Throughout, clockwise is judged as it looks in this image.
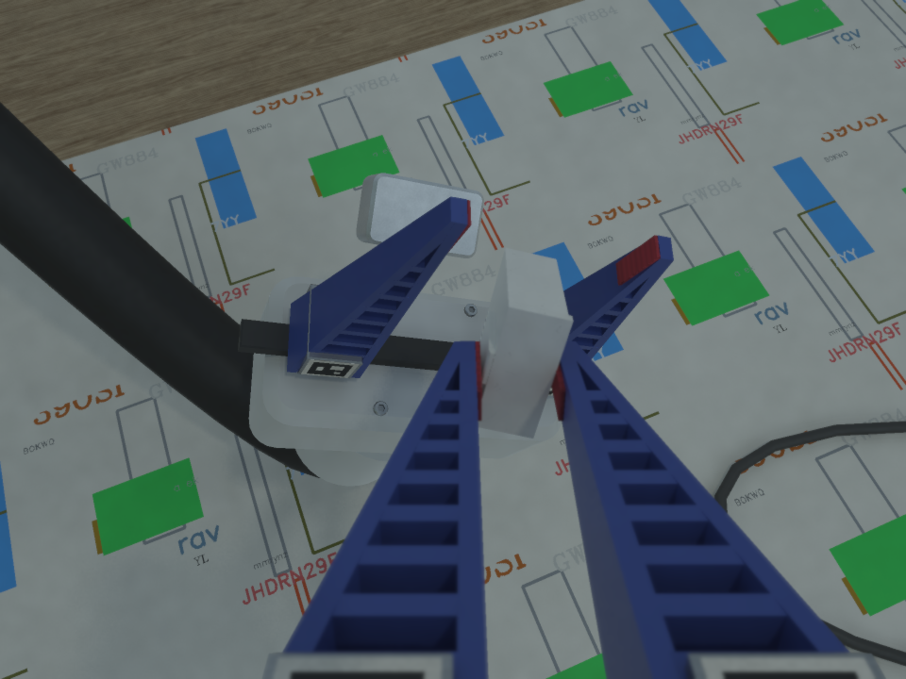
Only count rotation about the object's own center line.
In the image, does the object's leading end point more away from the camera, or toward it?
Away
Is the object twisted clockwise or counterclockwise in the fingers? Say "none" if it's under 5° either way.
Clockwise
